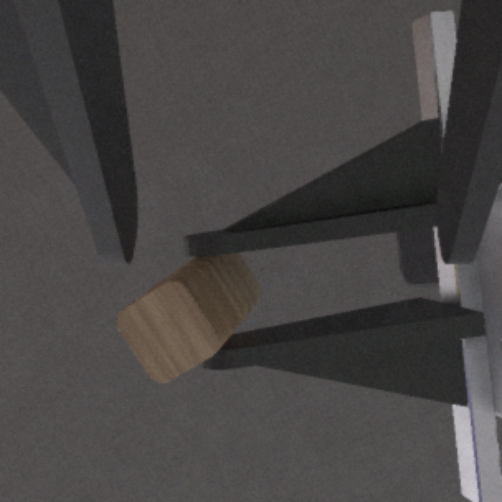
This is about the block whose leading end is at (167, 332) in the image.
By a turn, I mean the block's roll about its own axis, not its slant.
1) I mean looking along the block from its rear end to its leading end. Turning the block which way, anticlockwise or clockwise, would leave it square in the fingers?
anticlockwise
